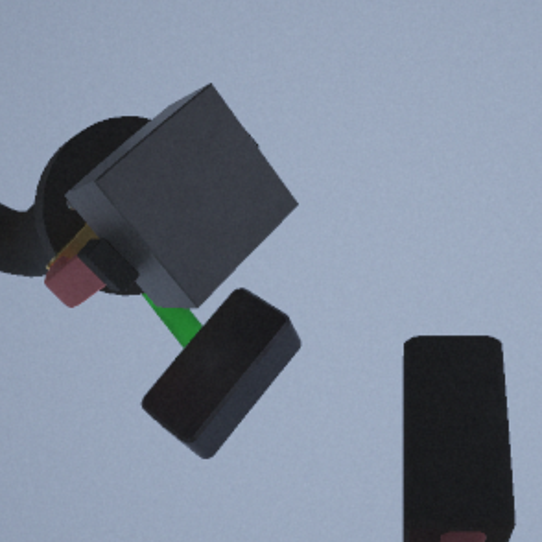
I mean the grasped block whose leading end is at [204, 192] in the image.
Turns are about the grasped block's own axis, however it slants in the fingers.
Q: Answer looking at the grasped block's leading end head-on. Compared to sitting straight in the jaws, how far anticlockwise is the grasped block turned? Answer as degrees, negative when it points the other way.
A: -5
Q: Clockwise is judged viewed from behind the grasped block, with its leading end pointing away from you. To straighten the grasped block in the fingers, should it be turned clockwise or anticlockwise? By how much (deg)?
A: Clockwise, 5°
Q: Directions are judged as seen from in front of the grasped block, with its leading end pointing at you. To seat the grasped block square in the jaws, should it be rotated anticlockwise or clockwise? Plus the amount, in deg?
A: Anticlockwise, 5°
